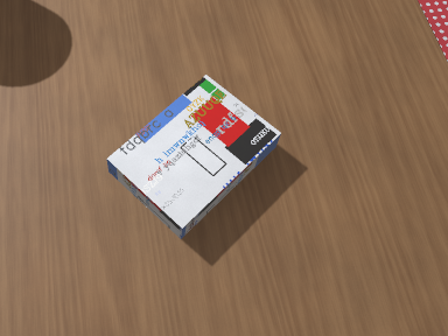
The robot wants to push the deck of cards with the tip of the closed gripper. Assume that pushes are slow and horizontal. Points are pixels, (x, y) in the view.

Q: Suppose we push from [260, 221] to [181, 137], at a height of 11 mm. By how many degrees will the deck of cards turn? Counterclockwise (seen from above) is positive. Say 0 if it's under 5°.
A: 0
